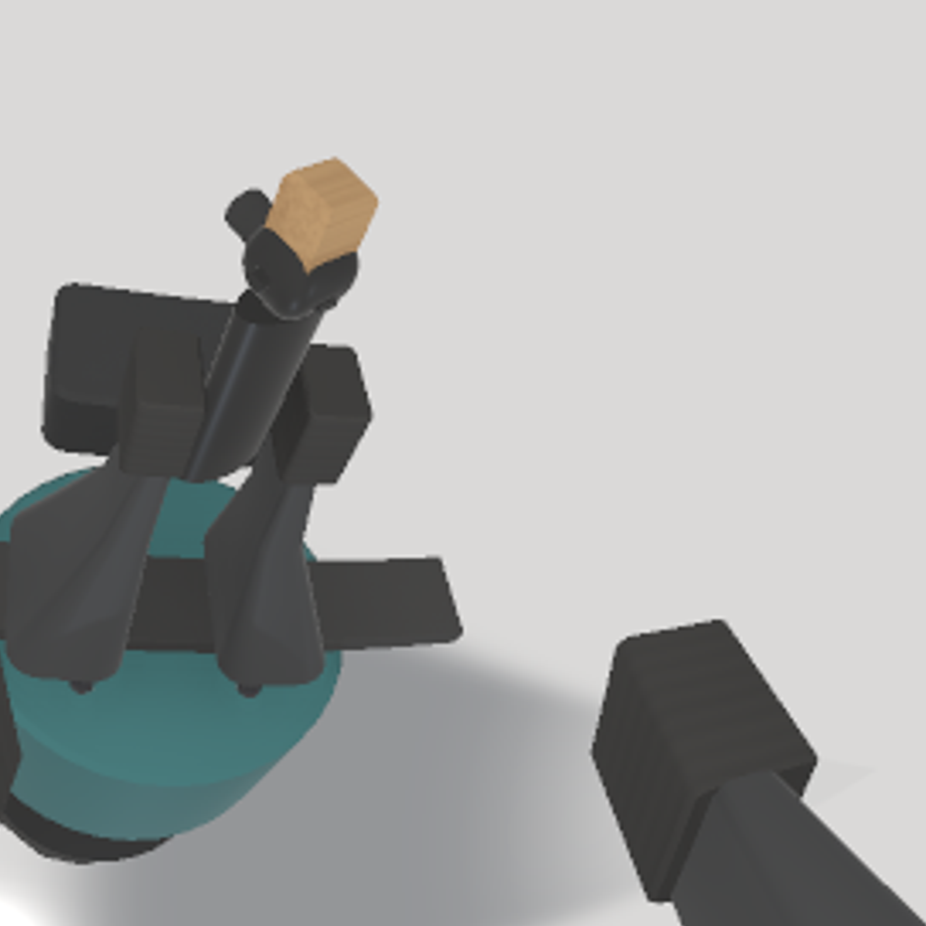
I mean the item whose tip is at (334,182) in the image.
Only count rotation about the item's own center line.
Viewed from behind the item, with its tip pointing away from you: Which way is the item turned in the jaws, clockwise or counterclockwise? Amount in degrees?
Clockwise, 32°

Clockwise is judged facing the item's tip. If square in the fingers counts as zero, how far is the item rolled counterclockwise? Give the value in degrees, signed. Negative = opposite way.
32

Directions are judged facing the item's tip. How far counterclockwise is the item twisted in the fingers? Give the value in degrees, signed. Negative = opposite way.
32
